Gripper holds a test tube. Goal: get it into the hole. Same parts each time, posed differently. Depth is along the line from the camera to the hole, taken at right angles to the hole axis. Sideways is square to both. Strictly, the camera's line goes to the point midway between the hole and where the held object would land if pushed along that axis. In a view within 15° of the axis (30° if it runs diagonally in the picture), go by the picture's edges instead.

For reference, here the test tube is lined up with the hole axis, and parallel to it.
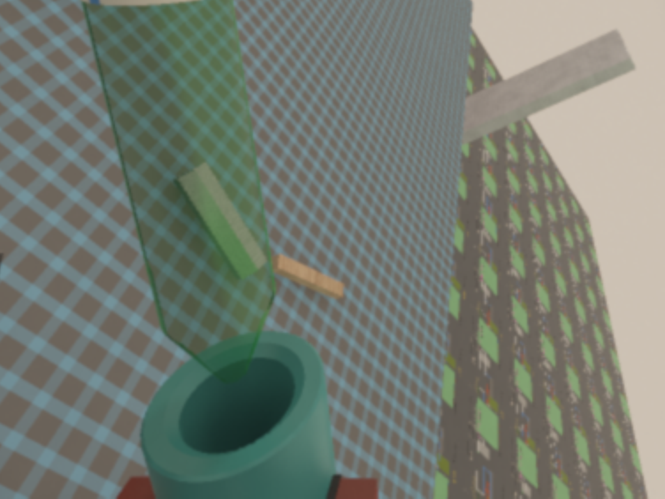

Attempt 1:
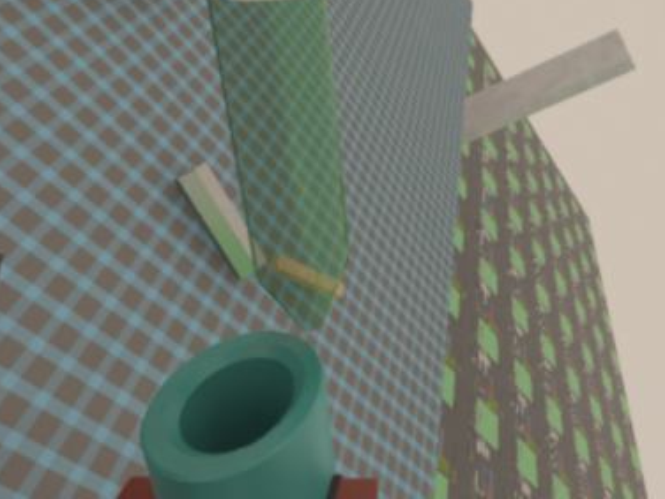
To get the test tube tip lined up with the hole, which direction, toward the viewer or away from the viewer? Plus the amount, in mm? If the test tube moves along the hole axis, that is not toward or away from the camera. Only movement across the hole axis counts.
toward, 5.8 mm

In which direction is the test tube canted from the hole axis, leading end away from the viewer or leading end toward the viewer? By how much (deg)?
away, 1 degree

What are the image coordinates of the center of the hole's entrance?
(237, 393)

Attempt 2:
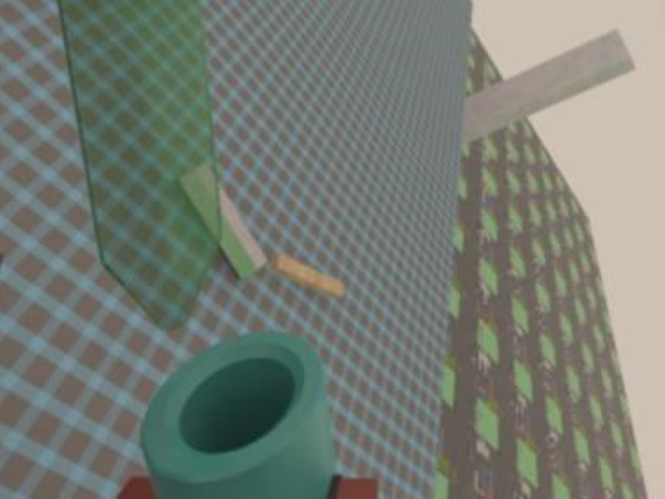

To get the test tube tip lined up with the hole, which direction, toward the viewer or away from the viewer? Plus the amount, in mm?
toward, 4.6 mm

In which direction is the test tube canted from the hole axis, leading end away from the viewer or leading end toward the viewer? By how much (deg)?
toward, 3 degrees

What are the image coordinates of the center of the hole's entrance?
(237, 393)
